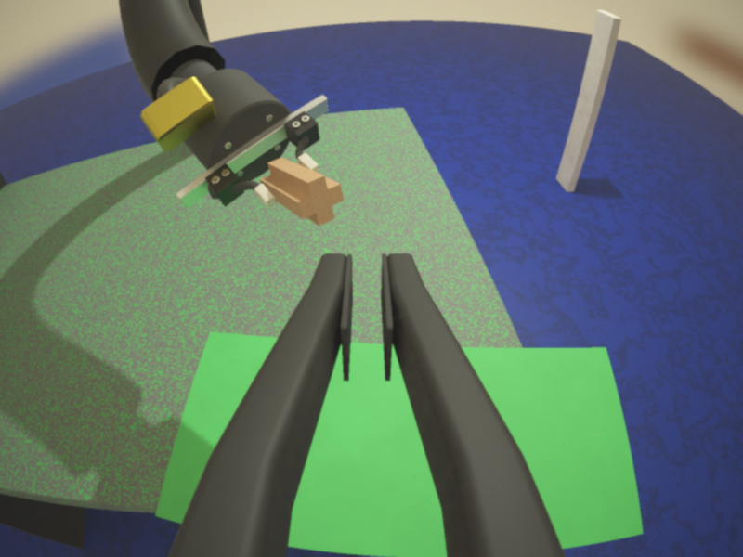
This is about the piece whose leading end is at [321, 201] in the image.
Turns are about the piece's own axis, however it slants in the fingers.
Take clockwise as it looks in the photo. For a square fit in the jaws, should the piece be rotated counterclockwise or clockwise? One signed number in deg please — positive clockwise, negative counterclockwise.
-13
